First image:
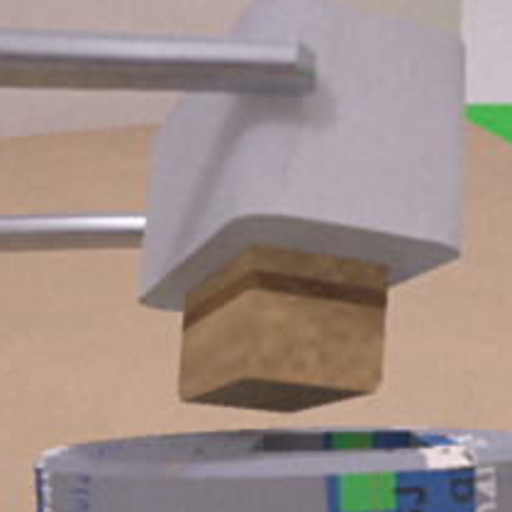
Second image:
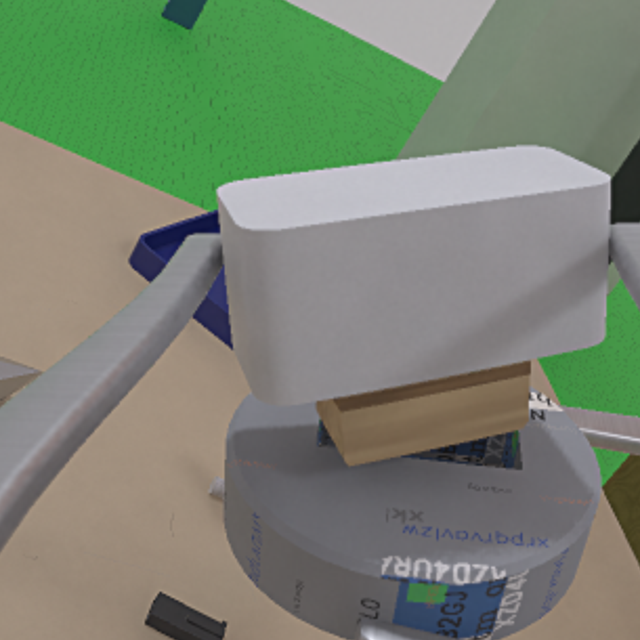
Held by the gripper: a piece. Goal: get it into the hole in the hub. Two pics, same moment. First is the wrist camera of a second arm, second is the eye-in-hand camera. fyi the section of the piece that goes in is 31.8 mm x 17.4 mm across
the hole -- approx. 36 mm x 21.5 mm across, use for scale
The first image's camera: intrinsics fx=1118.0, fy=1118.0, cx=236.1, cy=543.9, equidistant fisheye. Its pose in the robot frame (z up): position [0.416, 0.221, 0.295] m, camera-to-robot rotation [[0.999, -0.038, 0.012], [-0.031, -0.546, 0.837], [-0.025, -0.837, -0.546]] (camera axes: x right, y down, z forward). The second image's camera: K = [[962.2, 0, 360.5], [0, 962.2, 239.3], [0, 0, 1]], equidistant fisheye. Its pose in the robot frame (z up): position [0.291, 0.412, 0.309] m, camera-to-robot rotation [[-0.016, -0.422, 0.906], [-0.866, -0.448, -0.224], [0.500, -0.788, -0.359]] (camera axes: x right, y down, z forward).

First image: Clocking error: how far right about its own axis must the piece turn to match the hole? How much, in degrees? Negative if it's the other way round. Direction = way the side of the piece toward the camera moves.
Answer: -21
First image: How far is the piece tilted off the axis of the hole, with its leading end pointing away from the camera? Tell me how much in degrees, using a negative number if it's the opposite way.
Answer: -9
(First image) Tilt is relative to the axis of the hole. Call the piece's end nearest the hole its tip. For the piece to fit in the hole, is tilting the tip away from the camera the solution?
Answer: Yes
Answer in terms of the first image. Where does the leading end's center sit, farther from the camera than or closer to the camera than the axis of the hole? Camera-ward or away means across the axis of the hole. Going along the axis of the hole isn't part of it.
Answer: Farther
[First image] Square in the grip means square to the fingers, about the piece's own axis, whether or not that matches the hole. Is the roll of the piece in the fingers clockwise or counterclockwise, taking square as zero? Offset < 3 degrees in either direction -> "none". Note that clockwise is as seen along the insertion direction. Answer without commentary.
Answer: Counterclockwise
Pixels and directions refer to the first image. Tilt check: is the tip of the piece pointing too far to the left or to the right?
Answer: left
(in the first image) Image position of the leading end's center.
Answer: (270, 397)
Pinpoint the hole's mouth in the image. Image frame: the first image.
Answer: (338, 439)
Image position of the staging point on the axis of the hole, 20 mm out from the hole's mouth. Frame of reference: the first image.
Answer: (333, 286)
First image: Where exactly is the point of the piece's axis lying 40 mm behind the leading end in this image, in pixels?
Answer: (289, 112)
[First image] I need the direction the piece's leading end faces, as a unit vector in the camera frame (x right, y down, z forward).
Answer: [-0.07, 1.00, 0.00]
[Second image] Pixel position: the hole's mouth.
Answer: (420, 422)
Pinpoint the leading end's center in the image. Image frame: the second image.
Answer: (420, 424)
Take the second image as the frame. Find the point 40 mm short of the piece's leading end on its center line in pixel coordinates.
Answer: (413, 196)
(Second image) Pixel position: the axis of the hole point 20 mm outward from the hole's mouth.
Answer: (436, 327)
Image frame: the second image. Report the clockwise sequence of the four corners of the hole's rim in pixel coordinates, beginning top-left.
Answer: (327, 378), (515, 400), (522, 470), (314, 445)
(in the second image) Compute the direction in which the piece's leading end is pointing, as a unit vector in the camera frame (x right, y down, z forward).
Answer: [0.05, 0.95, 0.32]
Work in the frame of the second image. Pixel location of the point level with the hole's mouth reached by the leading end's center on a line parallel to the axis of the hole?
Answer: (416, 451)
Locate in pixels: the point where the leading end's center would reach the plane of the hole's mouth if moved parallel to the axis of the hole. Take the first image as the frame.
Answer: (272, 441)
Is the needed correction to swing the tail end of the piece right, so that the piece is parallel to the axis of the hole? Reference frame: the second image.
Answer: Yes
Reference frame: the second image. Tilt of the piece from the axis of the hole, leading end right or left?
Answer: Right
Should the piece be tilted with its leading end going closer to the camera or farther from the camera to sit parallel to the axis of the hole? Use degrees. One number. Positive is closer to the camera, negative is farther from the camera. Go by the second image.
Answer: -5
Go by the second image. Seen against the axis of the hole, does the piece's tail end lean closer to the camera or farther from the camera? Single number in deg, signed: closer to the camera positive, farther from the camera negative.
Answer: -5
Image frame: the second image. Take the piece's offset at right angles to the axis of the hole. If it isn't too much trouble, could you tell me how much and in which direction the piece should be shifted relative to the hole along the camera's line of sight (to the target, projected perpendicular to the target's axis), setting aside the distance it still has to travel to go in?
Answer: 8.7 mm away from the camera
